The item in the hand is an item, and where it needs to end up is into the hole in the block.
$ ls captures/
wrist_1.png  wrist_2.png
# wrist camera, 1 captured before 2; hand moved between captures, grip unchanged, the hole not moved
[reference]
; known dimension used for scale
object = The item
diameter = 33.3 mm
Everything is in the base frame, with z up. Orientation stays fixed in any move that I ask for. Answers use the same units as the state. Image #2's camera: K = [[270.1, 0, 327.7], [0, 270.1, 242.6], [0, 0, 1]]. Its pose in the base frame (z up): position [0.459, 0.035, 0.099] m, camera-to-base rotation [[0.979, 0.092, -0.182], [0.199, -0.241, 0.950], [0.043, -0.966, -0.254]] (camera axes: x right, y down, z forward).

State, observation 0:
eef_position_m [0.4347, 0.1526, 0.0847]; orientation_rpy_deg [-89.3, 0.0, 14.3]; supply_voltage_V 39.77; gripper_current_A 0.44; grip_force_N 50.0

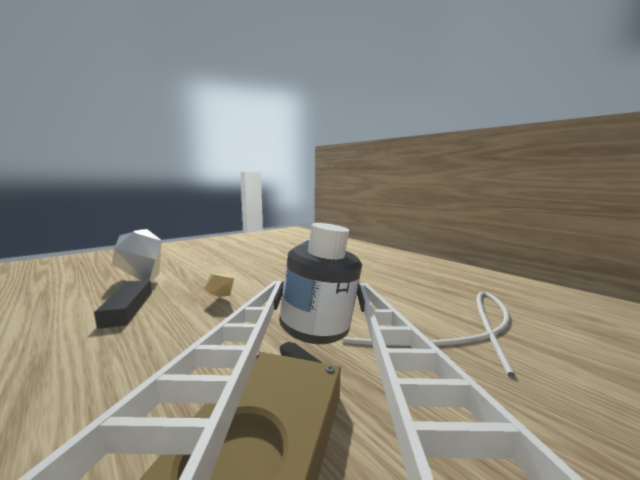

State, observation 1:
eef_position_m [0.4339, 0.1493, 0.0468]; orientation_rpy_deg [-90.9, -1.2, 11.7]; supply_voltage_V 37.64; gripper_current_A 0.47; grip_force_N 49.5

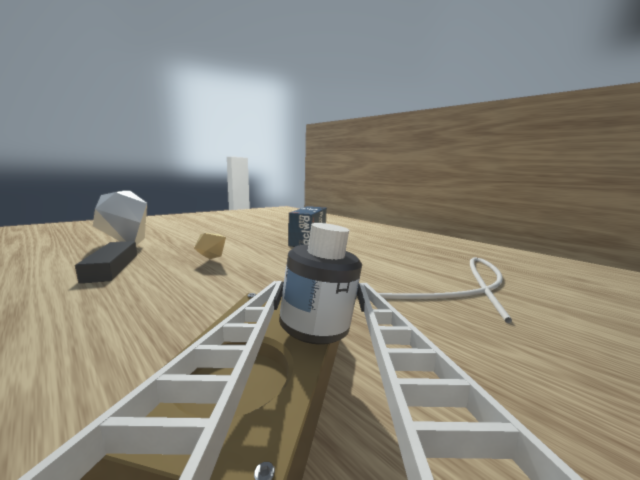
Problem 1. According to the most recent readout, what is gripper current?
0.47 A
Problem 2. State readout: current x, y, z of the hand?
[0.4339, 0.1493, 0.0468]
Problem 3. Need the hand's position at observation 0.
[0.4347, 0.1526, 0.0847]
